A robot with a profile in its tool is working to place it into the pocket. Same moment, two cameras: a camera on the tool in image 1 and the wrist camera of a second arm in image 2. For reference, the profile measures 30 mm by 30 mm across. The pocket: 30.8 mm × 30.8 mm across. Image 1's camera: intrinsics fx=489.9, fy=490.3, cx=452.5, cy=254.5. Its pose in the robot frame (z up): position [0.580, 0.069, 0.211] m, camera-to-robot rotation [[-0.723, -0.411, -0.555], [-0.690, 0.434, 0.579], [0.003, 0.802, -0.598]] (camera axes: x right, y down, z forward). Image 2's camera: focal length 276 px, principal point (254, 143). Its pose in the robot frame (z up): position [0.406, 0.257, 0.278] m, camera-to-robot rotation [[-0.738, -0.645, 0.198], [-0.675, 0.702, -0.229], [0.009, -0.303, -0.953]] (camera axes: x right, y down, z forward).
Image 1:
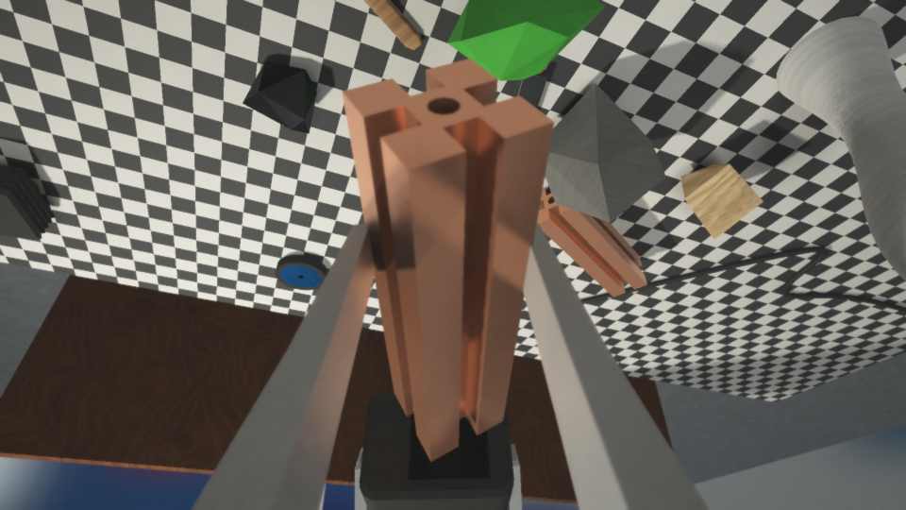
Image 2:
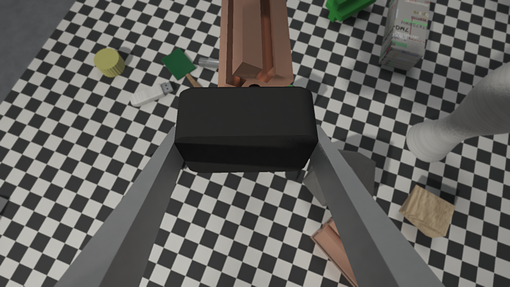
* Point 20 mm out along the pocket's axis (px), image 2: (254, 77)
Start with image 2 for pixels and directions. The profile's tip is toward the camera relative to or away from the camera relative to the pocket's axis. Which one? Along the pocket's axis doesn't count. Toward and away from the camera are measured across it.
Away
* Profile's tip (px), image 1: (447, 406)
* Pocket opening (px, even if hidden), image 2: (255, 110)
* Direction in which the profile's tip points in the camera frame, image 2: [0.02, 0.91, -0.41]
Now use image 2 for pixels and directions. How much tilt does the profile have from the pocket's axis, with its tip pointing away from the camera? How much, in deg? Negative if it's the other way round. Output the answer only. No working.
0
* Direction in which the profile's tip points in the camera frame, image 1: [0.00, 0.69, 0.72]
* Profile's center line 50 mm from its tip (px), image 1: (446, 329)
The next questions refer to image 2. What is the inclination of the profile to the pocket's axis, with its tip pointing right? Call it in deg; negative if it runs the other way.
0
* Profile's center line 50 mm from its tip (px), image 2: (252, 20)
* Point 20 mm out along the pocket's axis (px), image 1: (448, 415)
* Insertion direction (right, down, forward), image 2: [0.03, 0.91, -0.42]
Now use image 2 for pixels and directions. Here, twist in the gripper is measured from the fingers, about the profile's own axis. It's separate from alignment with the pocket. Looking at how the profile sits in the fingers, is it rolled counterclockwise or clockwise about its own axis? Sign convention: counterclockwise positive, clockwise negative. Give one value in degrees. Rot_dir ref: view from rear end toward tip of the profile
29
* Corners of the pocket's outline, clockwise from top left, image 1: (411, 402), (485, 401), (490, 478), (407, 479)
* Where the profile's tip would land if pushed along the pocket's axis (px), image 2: (255, 115)
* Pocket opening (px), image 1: (448, 438)
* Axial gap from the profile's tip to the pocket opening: 17 mm
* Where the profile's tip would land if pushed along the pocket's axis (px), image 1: (448, 427)
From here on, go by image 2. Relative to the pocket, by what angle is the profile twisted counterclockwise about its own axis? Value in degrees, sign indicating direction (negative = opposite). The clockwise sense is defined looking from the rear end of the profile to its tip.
29
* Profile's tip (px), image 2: (254, 87)
